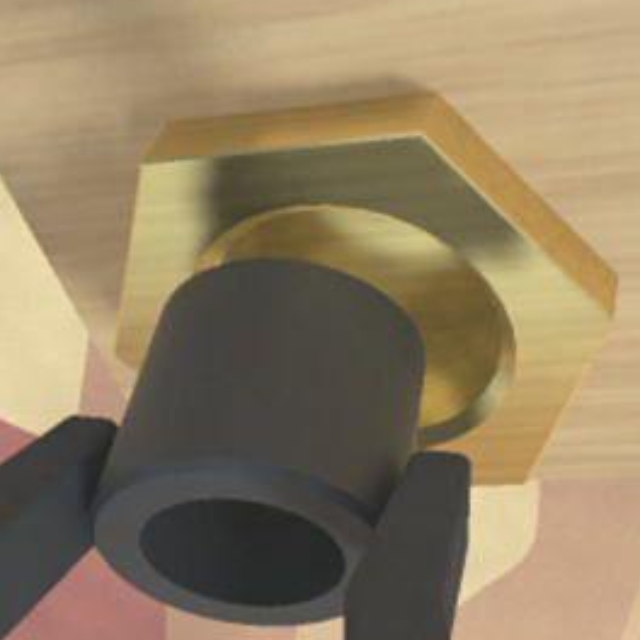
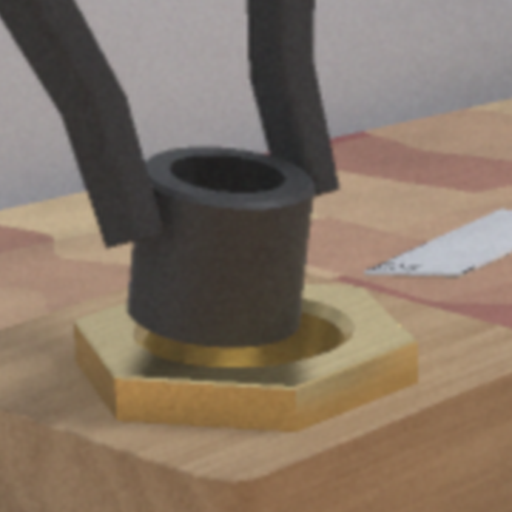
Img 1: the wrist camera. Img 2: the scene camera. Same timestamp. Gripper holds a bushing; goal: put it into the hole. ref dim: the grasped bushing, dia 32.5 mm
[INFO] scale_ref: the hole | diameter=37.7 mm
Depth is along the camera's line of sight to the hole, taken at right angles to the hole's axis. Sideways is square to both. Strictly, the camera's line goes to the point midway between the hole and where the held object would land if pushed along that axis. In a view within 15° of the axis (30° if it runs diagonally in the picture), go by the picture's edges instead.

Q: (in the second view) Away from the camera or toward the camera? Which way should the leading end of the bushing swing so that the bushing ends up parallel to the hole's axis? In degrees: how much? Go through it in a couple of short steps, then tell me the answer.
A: Leading end at (213, 314)
20 mm back along its center line: (223, 214)
If it were straight, that would be at (210, 212)
The difference has a component of 1.3 px toward the camera
At about 1.59 px/mm, that's 1.3 / 1.59 = 0.8 mm
Its back end leans asin(0.8 / 20) = 2° that way, so its leading end points away from the camera
So: toward, 2°
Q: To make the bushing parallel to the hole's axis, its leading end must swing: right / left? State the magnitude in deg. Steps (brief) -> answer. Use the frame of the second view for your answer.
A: Leading end at (213, 314)
20 mm back along its center line: (223, 214)
If it were straight, that would be at (210, 212)
The difference has a component of 13.3 px right
At about 5.44 px/mm, that's 13.3 / 5.44 = 2.4 mm
Its back end leans asin(2.4 / 20) = 7° that way, so its leading end points left
So: right, 7°
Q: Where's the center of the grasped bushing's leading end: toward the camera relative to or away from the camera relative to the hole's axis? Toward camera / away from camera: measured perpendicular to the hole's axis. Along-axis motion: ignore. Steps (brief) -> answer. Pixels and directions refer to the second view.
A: The second view: leading end at (213, 314), hole at (244, 329)
The first view: leading end at (293, 351), hole at (351, 339)
Let g be the gap along the axis, d the offset away from the second view's camera, and s the offset to the right in the second view
s ≈ -5.7 mm
In the second view it looks 2.9 mm out along the axis: 0.94 g + 0.33 d = 2.9
In the first view it looks 3.6 mm out along the axis: 0.72 g - 0.68 d + 0.17 s = 3.6
Solving: g = 4.0 mm, d = -2.5 mm
So: toward
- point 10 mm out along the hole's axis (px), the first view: (331, 397)
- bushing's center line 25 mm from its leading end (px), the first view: (249, 531)
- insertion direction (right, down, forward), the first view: [0.11, -0.61, 0.79]
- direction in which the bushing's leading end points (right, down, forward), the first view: [0.03, -0.69, 0.72]
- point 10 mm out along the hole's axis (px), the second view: (242, 279)
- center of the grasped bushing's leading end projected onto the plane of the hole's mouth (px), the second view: (213, 334)
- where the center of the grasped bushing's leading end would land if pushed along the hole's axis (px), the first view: (302, 329)
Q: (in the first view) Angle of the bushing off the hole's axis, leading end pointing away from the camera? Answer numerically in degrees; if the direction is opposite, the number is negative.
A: -4
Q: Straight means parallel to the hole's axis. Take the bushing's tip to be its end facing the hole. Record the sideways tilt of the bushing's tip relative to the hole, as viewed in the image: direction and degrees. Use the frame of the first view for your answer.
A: Left, 6°
